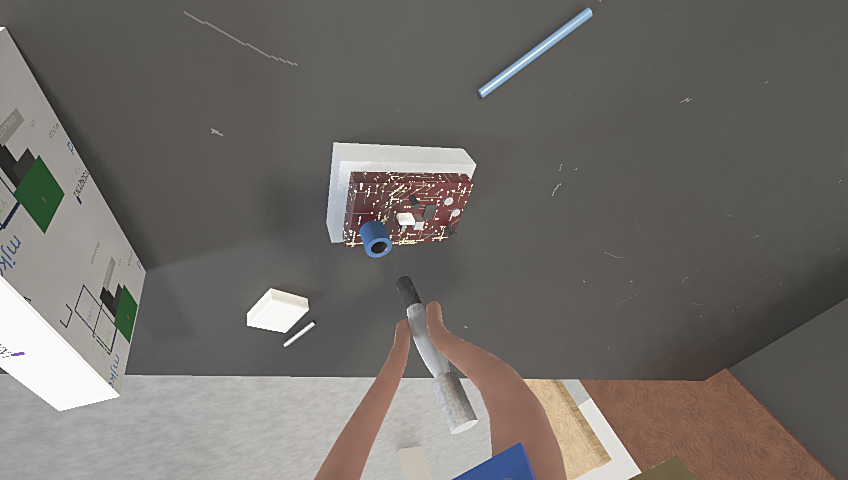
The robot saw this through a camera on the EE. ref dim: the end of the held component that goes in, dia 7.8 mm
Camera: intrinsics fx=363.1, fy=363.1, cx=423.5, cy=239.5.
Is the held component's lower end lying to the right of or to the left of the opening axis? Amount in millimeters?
Right, 4.8 mm

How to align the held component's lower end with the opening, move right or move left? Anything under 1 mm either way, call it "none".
Left

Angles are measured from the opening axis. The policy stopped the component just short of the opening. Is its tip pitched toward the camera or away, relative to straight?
Its tip is pitched toward the camera.

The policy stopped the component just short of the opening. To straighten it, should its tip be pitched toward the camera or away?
Its tip should be pitched away from the camera.
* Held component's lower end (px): [403, 281]
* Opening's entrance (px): [379, 247]
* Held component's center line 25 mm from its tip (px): [421, 324]
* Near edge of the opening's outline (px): [377, 242]
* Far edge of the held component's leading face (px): [404, 285]
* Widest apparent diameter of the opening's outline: 16 px
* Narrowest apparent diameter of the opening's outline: 11 px
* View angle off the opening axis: 47 degrees
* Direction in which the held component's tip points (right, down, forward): [-0.36, -0.69, 0.63]
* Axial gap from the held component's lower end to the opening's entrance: 25.5 mm
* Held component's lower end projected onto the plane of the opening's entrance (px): [388, 245]
